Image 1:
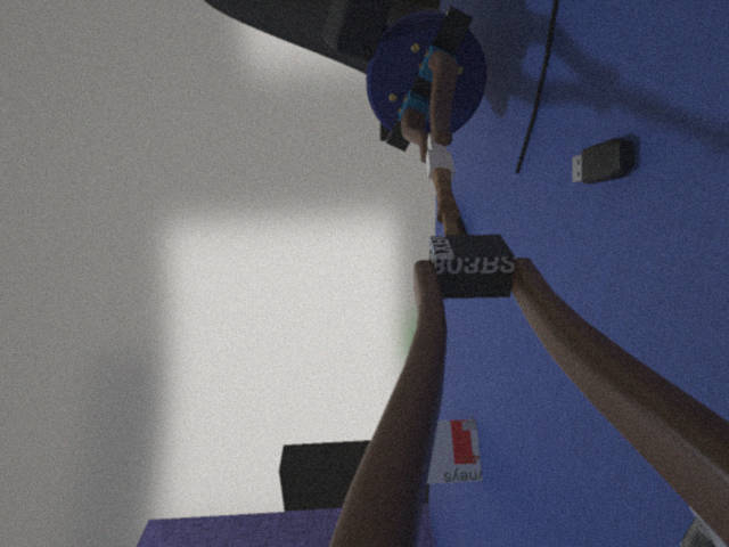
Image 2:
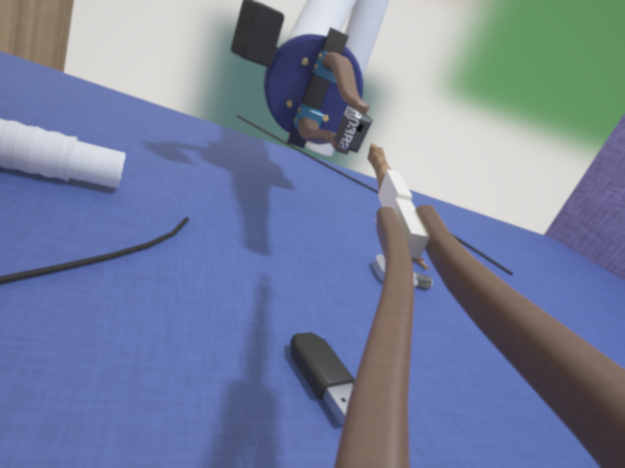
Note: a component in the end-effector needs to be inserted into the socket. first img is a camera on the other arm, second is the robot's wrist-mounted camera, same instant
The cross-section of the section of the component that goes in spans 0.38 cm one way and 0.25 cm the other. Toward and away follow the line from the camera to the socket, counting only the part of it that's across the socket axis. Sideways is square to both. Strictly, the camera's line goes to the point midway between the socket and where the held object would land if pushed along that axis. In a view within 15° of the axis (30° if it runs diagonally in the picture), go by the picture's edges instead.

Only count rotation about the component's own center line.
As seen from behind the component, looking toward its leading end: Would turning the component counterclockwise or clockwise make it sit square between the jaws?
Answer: Counterclockwise

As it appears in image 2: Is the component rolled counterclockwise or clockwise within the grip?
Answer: Clockwise
